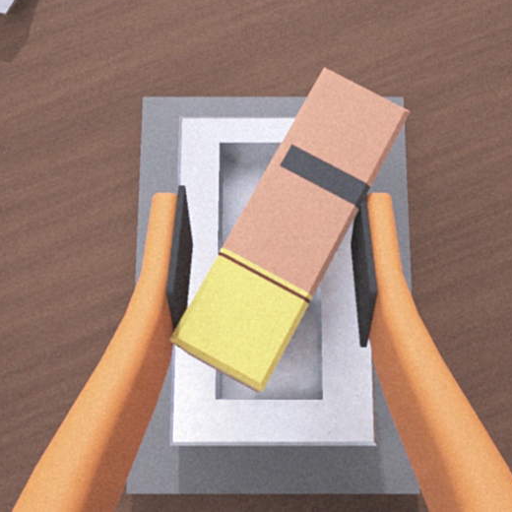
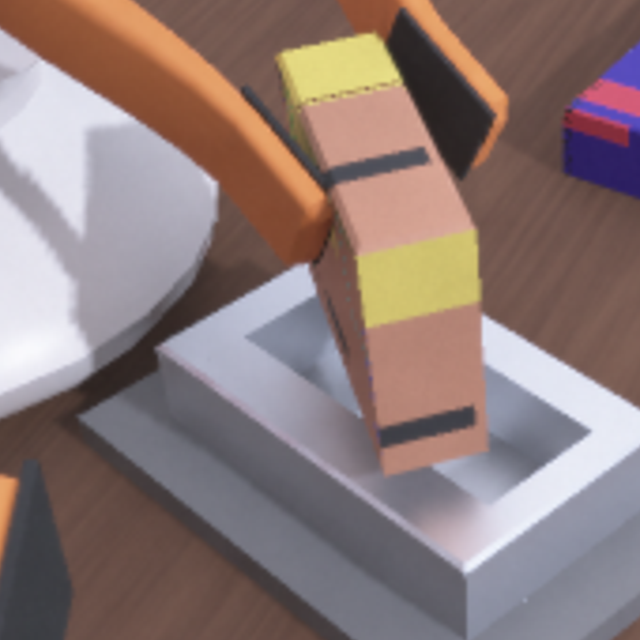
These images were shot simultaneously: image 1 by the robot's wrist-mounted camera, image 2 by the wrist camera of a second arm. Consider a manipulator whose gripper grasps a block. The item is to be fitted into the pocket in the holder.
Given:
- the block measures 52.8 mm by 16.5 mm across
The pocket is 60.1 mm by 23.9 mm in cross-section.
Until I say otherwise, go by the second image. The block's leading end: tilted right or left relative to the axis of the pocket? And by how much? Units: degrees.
2° right

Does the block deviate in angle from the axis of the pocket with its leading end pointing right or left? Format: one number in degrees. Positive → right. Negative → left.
2

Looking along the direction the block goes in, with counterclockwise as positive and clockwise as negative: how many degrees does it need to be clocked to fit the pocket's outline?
28°

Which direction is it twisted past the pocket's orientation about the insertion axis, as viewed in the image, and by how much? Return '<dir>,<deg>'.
clockwise,28

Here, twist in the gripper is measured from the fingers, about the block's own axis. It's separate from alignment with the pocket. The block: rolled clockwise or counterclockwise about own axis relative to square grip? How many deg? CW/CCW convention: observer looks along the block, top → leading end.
28° clockwise
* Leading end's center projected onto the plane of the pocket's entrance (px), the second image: [395, 385]

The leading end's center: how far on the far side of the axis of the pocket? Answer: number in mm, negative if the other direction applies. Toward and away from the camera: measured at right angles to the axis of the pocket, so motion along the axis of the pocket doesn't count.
-0.7

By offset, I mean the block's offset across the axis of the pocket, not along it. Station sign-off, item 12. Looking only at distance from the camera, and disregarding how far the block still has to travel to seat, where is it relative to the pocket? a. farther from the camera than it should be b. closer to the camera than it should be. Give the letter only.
b
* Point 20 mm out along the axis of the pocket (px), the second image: [406, 284]
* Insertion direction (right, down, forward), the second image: [0.04, 0.67, 0.74]

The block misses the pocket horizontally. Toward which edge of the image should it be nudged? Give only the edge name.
right

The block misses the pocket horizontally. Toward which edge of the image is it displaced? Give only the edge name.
left
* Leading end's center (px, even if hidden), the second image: [393, 359]
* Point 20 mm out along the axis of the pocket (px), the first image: [268, 248]
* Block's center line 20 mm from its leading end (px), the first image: [286, 248]
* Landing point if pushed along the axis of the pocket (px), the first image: [280, 271]
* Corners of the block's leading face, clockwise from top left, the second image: [316, 278], [397, 259], [481, 452], [389, 475]
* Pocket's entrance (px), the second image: [412, 382]

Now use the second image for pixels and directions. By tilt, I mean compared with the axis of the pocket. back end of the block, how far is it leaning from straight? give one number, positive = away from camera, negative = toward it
-2°

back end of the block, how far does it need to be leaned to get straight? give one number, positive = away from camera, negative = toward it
+2°
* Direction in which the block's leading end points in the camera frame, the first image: [-0.04, 0.21, 0.98]
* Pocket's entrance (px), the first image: [269, 266]
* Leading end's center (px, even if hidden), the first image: [280, 267]
